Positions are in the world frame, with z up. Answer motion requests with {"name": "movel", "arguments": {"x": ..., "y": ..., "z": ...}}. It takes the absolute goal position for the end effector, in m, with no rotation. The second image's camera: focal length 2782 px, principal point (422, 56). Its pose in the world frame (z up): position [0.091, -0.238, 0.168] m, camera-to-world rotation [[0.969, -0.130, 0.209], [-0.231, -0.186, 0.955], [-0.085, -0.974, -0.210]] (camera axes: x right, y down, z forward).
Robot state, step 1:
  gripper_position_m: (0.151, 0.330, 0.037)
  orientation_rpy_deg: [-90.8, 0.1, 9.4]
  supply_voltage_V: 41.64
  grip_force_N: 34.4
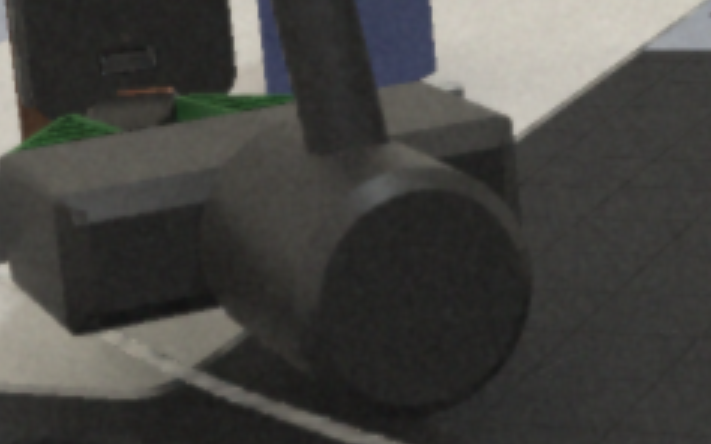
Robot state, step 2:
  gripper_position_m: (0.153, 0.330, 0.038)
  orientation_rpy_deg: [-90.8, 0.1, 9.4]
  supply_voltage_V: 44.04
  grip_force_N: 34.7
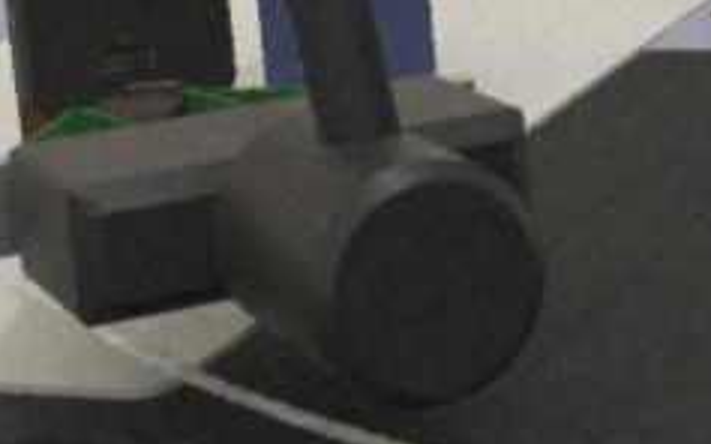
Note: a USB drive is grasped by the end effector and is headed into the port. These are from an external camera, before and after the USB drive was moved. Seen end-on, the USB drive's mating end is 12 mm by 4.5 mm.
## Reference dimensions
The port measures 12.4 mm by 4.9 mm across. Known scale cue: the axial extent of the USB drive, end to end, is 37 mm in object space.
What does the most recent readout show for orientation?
[-90.8, 0.1, 9.4]
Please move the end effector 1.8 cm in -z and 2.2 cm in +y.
{"name": "movel", "arguments": {"x": 0.153, "y": 0.352, "z": 0.020}}
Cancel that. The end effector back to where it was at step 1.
{"name": "movel", "arguments": {"x": 0.151, "y": 0.330, "z": 0.037}}
